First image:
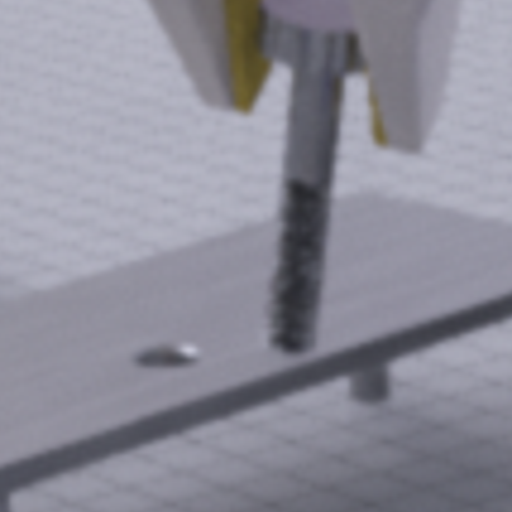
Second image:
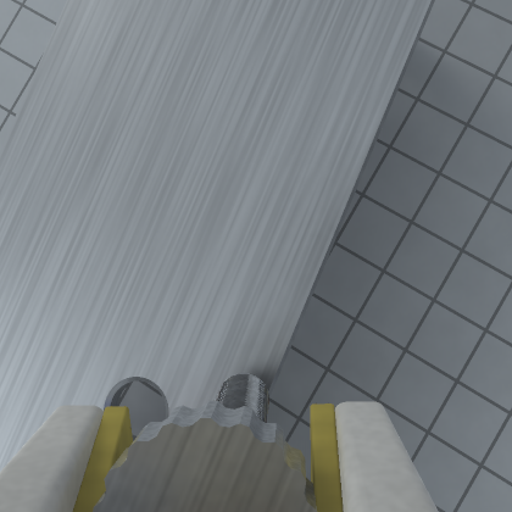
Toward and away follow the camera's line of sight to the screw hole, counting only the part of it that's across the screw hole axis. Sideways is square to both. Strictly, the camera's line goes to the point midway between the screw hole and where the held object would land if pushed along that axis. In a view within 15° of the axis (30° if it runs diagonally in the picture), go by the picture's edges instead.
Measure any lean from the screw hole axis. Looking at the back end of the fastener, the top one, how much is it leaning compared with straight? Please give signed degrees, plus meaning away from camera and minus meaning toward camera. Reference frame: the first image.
-8°

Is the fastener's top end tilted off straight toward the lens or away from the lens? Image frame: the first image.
Toward the lens, 8 degrees.

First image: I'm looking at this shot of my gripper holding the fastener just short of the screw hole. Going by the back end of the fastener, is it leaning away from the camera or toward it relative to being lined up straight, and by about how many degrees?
Toward the camera, 8°

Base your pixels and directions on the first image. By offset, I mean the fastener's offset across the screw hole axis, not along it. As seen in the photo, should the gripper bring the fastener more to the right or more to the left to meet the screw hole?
It should bring it more to the left.

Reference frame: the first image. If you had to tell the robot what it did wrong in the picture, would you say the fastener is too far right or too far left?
I'd say it's too far right.

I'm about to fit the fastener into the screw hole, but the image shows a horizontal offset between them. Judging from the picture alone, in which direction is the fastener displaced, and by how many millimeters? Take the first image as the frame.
Right, 13 mm.

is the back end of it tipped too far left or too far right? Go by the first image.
right

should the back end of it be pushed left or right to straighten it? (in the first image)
left

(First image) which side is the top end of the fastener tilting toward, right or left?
right

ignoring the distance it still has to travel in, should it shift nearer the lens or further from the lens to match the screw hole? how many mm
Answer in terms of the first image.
further from the lens, 3 mm

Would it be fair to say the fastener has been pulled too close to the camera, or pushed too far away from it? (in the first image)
pulled
